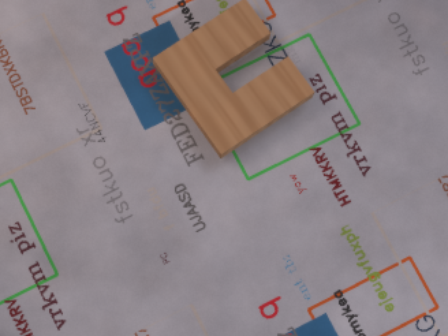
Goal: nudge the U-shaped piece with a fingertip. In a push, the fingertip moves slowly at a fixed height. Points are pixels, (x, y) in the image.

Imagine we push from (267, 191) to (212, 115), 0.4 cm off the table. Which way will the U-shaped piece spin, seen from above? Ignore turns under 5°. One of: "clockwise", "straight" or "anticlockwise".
clockwise
